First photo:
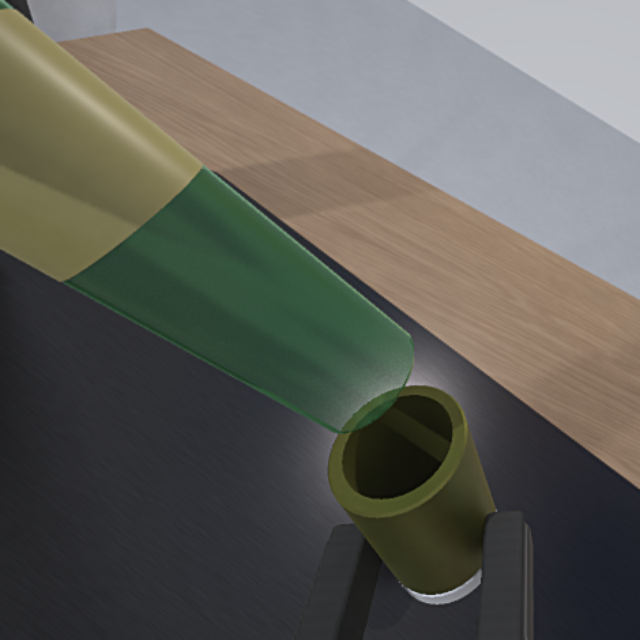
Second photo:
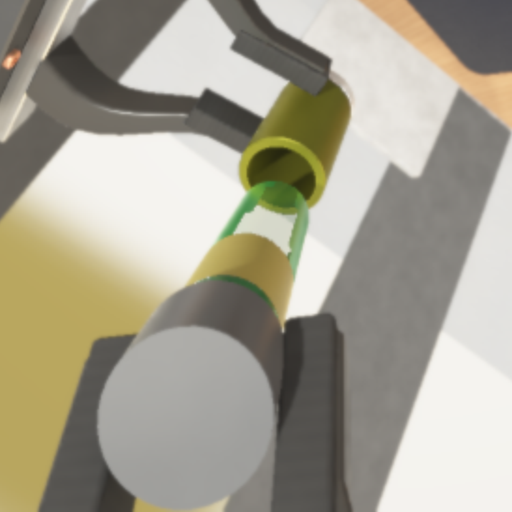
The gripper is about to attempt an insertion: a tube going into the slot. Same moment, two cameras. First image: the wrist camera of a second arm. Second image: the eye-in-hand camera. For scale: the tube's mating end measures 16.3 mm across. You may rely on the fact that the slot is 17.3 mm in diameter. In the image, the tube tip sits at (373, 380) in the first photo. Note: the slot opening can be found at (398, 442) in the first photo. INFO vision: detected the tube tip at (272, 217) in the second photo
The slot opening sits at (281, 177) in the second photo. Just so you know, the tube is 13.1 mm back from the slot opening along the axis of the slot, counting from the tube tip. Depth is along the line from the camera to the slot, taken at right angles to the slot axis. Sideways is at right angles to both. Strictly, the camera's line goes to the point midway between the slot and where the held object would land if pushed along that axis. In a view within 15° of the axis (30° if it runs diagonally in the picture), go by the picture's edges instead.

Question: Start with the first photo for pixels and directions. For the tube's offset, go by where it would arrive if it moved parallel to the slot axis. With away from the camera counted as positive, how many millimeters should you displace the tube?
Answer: -2 mm
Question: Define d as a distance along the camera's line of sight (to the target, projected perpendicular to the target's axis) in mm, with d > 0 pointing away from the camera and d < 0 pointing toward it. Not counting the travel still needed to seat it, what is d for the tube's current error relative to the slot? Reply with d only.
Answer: 2
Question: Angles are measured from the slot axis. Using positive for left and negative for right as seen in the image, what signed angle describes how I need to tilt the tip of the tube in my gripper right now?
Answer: 22°
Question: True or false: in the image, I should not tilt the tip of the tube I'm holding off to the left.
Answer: False
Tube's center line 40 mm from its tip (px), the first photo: (82, 181)
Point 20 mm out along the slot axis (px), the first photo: (357, 362)
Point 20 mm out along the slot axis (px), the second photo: (253, 235)
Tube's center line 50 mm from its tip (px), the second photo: (225, 326)
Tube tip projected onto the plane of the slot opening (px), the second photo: (289, 180)
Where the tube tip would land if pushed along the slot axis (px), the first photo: (397, 430)
